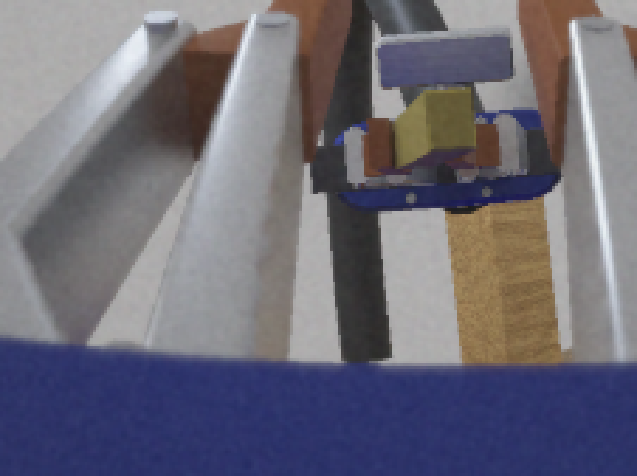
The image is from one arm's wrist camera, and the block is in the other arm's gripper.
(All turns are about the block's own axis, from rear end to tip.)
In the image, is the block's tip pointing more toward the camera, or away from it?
toward
